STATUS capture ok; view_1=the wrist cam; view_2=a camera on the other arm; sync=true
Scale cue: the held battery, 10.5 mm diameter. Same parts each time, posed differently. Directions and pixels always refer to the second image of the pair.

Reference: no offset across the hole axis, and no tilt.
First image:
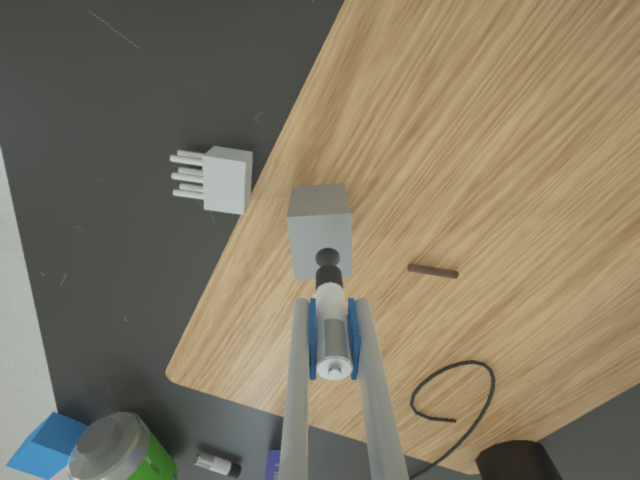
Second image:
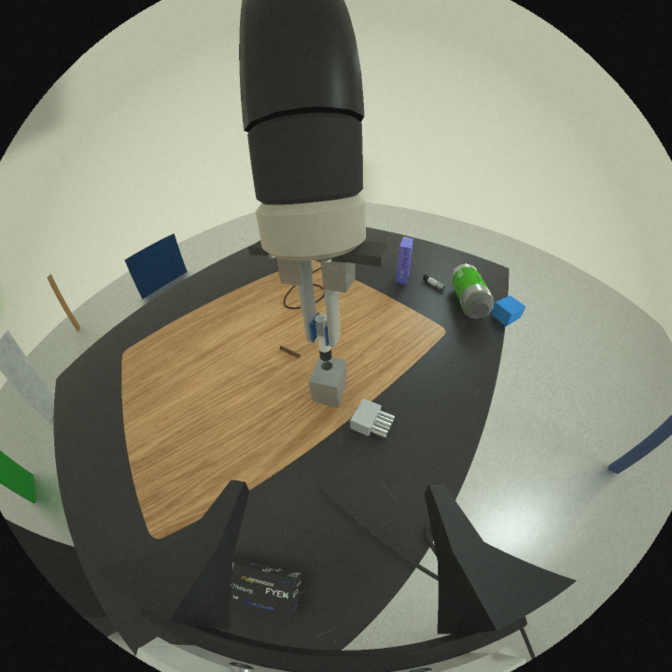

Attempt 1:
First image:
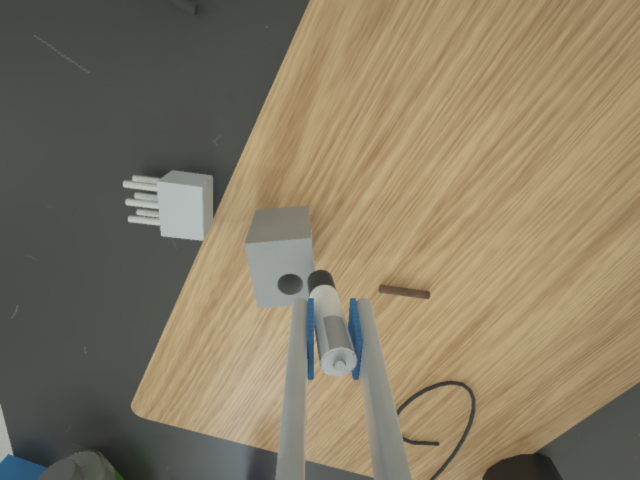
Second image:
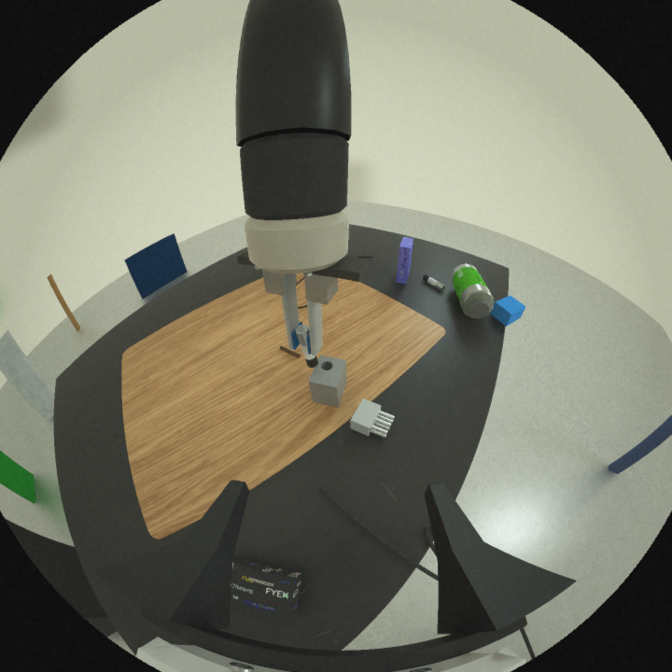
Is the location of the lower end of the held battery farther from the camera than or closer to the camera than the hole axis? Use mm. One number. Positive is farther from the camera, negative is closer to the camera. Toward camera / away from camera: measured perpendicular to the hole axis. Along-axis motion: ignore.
2.6
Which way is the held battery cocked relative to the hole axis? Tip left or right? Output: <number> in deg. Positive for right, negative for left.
5
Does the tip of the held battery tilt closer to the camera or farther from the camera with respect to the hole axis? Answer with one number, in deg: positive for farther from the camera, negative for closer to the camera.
2
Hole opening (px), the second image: [326, 365]
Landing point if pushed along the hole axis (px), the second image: [313, 365]

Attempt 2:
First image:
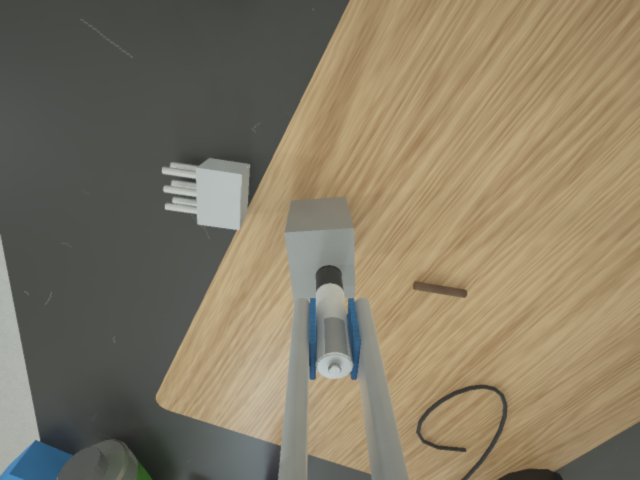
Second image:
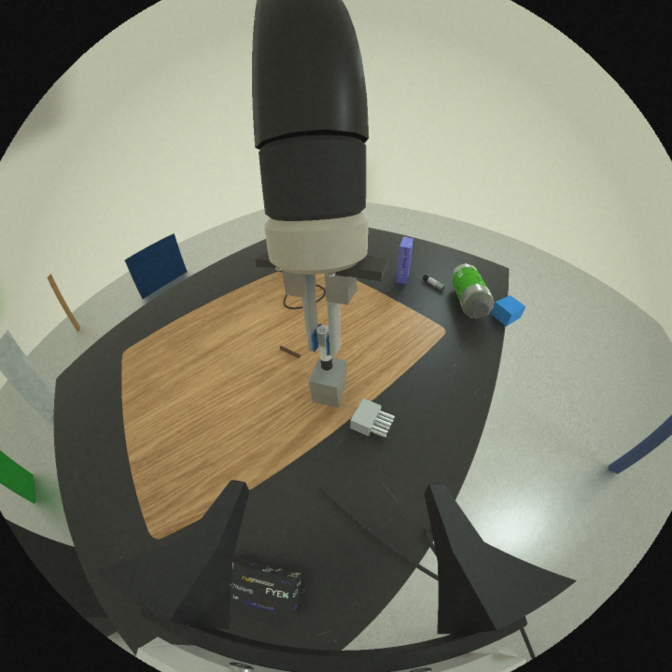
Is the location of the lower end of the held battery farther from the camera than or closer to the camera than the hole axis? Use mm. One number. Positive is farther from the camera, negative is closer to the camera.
0.0
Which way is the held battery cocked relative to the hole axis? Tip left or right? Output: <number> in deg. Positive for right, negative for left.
0
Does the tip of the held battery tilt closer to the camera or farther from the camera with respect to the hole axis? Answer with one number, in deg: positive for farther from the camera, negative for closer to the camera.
0
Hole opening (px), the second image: [326, 365]
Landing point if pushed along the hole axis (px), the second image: [326, 365]

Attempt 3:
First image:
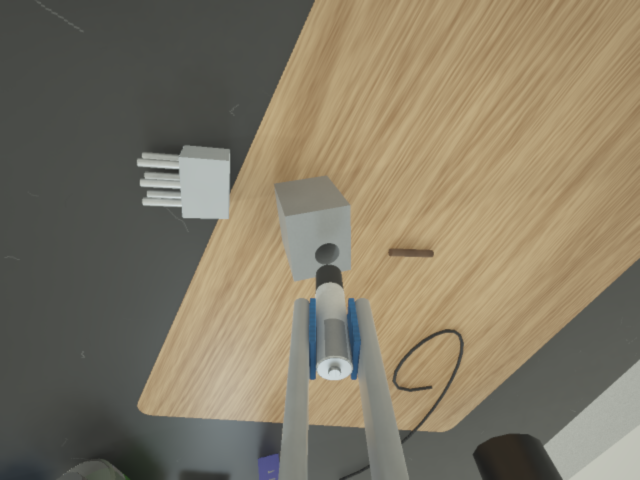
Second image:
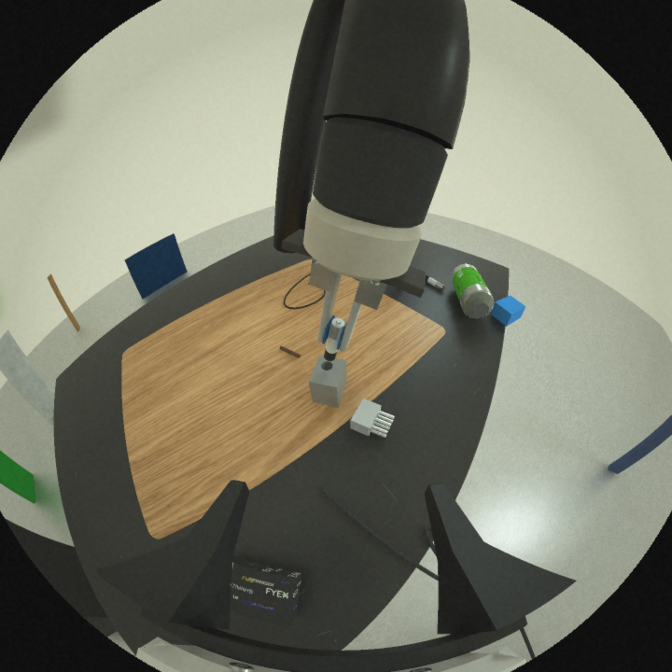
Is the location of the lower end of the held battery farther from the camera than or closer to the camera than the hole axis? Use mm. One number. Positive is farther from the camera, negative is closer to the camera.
2.2
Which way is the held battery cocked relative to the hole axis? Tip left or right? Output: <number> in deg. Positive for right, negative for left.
-12
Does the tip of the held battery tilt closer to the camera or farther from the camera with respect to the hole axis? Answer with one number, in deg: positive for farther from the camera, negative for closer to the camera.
7
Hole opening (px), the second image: [326, 365]
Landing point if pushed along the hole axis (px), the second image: [330, 363]

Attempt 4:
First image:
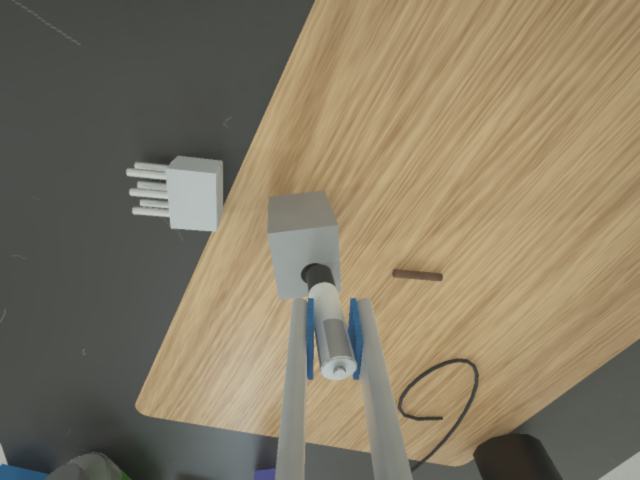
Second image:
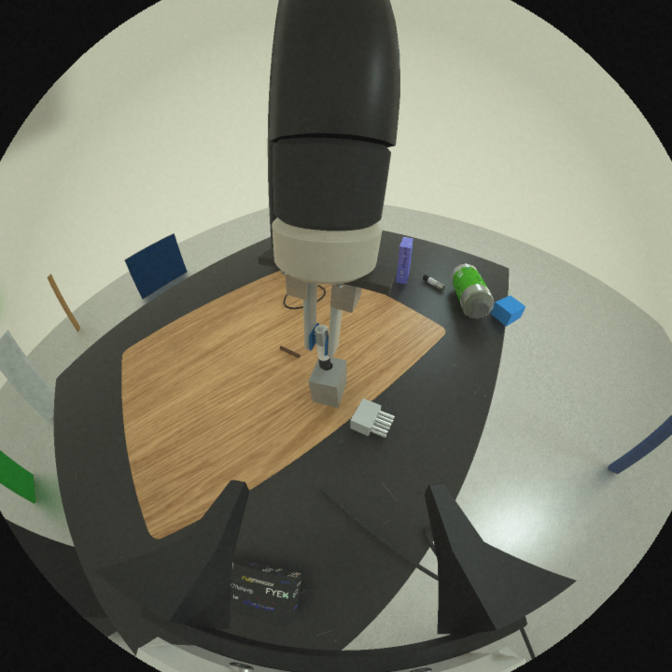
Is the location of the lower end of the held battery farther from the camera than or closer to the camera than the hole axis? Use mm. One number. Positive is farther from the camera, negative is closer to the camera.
1.0
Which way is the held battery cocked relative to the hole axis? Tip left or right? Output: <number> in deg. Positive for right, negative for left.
0
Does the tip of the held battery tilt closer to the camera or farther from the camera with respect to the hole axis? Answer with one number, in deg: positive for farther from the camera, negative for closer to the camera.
0
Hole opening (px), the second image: [326, 365]
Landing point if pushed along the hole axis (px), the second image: [325, 365]

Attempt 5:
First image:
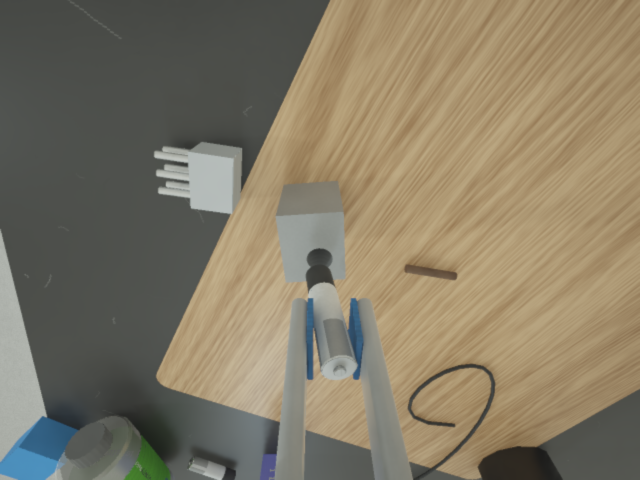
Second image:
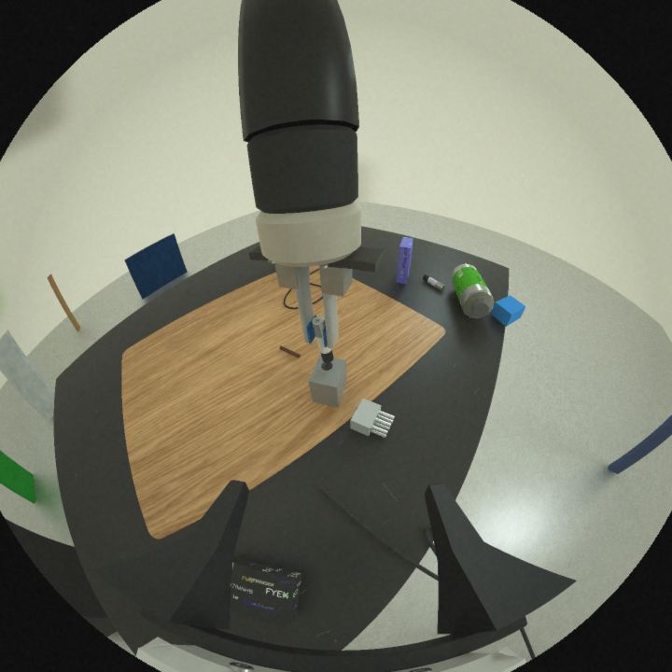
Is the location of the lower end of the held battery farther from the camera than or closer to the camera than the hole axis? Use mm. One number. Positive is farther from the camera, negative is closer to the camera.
2.4
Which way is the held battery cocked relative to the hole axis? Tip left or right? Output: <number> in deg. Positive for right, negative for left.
6
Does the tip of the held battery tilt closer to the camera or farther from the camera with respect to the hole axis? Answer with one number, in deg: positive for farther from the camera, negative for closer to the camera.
-3
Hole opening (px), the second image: [326, 365]
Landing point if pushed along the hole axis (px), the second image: [328, 363]
